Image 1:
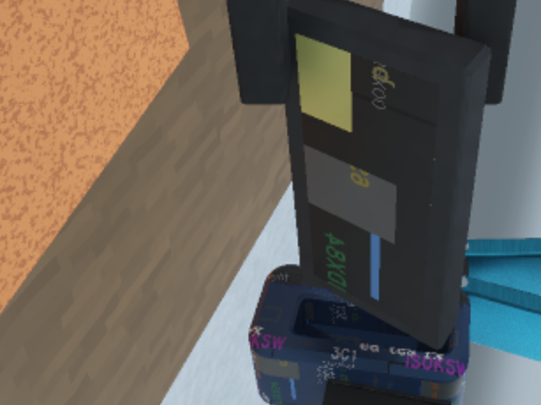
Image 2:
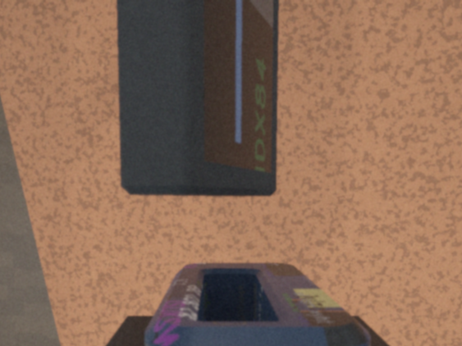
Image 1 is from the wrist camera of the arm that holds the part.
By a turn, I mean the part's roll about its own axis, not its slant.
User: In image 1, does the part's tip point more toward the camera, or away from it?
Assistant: away
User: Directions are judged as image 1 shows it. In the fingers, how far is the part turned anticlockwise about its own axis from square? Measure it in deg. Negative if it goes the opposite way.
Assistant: -31.7
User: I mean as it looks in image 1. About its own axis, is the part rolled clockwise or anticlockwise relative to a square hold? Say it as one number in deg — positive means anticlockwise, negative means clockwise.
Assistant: -31.7
